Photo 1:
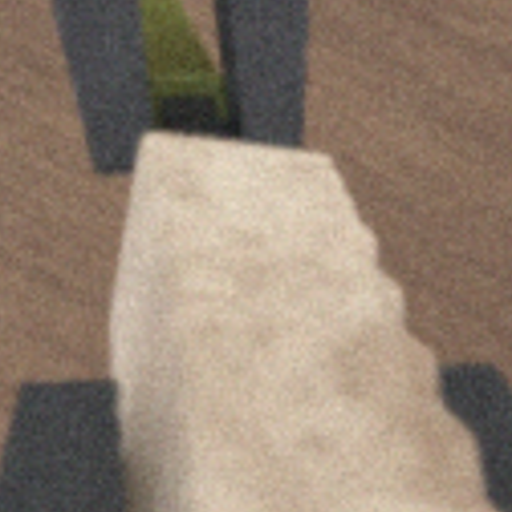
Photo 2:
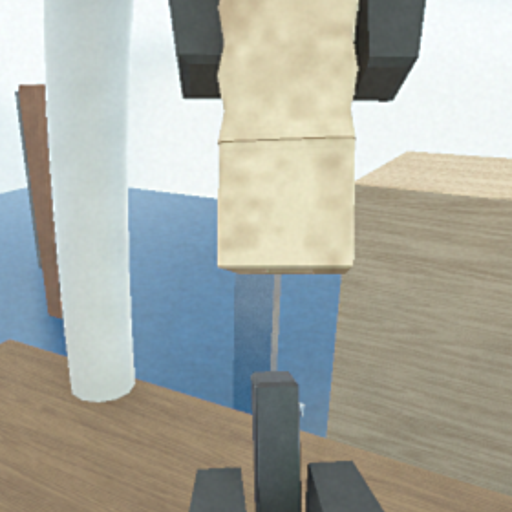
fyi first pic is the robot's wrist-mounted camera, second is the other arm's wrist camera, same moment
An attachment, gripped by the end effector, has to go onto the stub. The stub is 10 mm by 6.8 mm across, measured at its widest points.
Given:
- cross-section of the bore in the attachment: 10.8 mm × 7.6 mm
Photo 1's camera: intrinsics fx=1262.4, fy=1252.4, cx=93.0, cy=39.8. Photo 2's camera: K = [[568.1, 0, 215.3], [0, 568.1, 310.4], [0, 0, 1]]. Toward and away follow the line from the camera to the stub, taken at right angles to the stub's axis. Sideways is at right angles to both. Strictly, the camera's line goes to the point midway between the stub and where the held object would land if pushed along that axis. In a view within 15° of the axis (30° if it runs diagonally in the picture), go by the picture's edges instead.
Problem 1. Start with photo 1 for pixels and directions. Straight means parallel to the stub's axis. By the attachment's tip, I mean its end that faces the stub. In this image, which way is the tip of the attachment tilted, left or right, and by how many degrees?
Right, 3 degrees
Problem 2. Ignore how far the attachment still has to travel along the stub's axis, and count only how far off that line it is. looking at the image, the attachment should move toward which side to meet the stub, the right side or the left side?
the right side
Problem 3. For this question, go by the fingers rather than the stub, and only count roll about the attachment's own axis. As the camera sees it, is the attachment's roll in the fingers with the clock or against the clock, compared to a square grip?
with the clock
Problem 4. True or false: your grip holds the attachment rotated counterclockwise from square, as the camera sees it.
False
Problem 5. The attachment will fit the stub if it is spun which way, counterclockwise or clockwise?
counterclockwise
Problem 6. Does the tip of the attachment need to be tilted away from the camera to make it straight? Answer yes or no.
yes
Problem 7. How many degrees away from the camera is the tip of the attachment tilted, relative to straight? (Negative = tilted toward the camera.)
-2°
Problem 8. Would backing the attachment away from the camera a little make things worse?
No
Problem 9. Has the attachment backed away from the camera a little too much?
No
